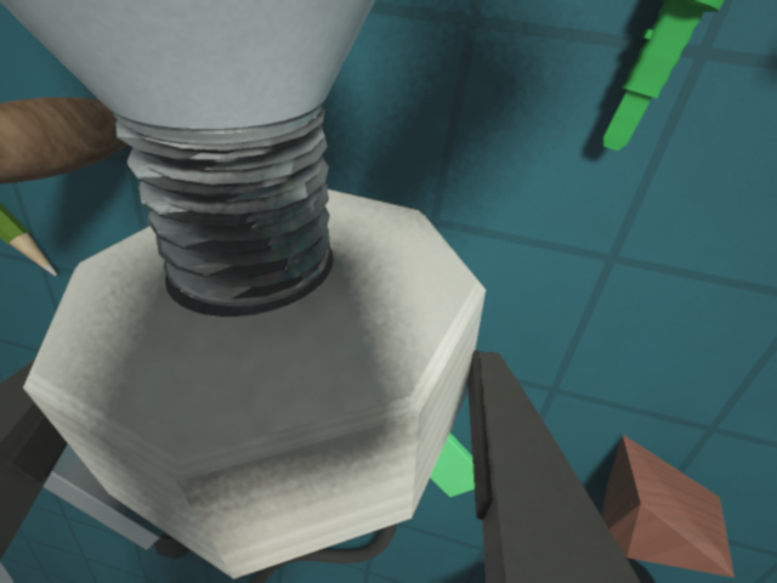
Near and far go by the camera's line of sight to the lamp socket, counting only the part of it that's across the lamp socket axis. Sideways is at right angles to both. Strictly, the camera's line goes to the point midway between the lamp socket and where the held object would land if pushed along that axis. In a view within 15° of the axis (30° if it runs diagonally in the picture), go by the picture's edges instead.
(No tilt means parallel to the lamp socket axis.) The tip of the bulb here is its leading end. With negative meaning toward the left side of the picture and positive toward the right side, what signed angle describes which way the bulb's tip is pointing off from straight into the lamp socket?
-2.3°

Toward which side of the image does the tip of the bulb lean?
Left

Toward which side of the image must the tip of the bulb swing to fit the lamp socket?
Right

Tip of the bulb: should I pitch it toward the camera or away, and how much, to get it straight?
Toward, 4.4°

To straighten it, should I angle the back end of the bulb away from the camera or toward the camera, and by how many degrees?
Away from the camera, 4.4 degrees
